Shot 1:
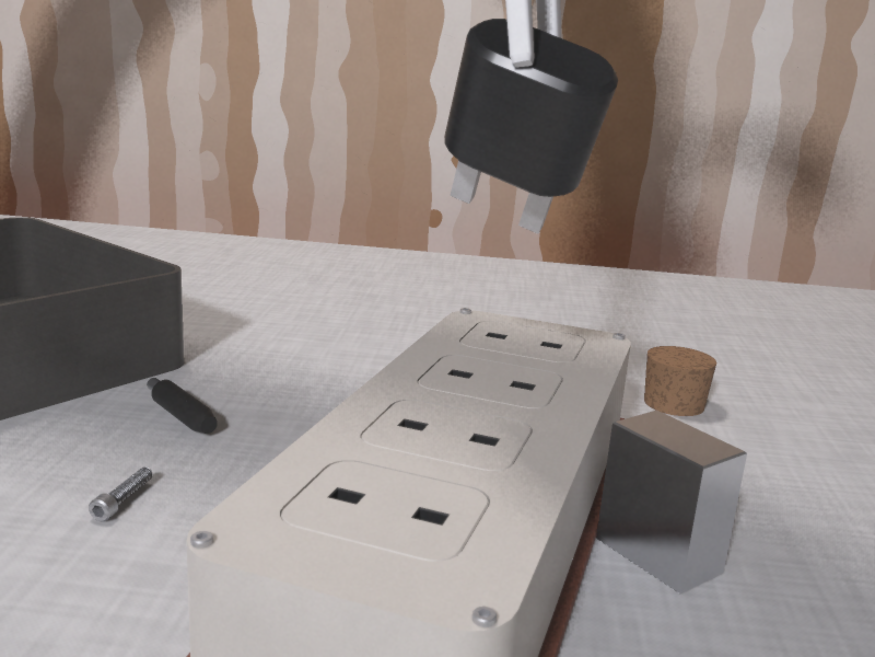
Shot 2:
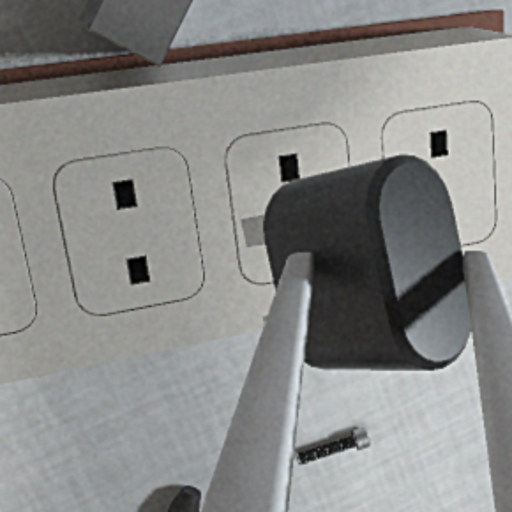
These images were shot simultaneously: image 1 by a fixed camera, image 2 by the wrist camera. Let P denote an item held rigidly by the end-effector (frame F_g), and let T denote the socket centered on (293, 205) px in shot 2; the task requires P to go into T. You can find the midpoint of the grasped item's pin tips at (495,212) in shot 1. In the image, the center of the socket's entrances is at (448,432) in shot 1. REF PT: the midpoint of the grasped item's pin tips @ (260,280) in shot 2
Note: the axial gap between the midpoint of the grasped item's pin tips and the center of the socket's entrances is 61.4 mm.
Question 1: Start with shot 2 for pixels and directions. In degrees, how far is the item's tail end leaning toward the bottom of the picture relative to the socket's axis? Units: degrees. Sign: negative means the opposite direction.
-18

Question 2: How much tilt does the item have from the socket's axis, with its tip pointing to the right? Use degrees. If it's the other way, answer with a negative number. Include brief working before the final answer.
Tip at (260,280)
50 mm back along its center line: (418,262)
If it were straight, that would be at (323,372)
The difference has a component of 107.6 px to the right
At about 5.36 px/mm, that's 107.6 / 5.36 = 20.1 mm
Its tail end leans asin(20.1 / 50) = 24° that way, so its tip points to the left
Final answer: -24
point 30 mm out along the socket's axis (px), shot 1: (455,334)
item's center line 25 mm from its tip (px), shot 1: (516,142)
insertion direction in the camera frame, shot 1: [-0.06, 0.95, 0.31]
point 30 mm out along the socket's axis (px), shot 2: (322,233)
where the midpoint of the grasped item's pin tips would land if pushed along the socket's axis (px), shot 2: (212,210)
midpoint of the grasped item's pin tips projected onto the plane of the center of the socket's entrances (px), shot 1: (479,405)
